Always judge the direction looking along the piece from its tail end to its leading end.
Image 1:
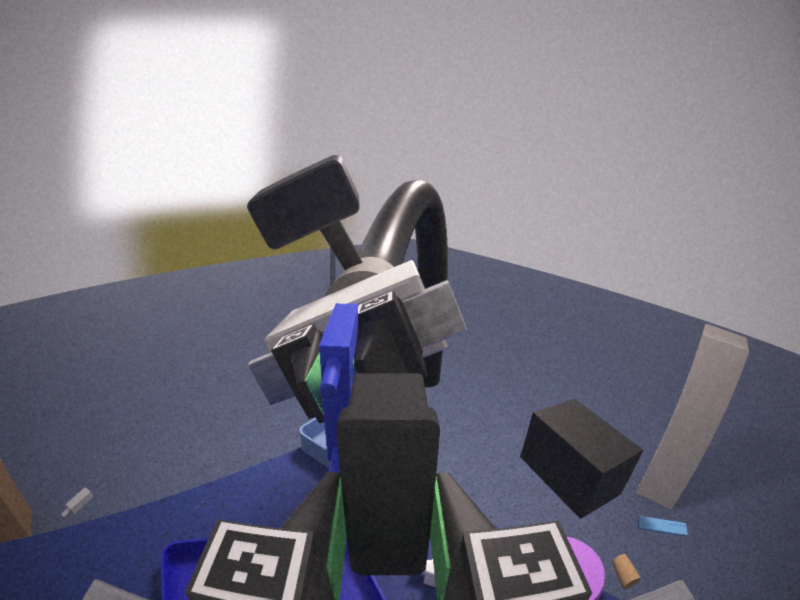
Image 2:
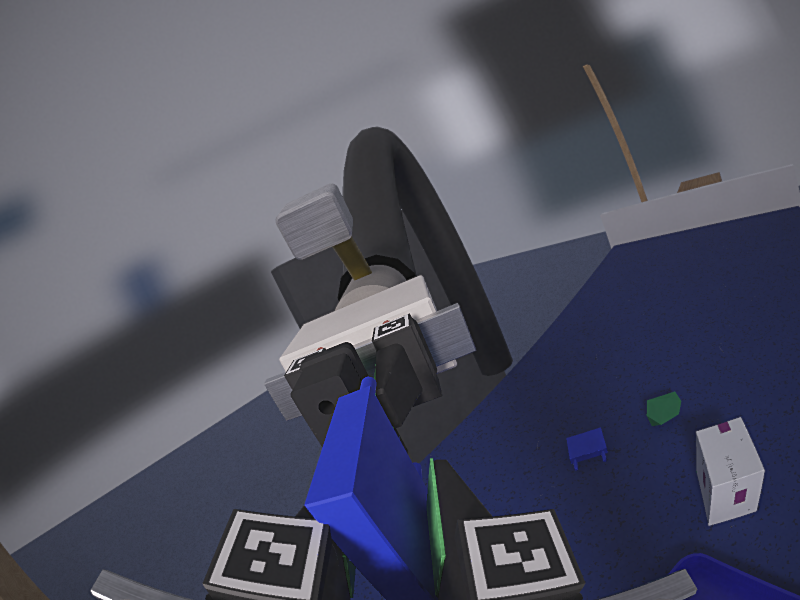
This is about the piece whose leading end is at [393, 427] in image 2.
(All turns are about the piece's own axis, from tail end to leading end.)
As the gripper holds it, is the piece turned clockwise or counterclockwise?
counterclockwise
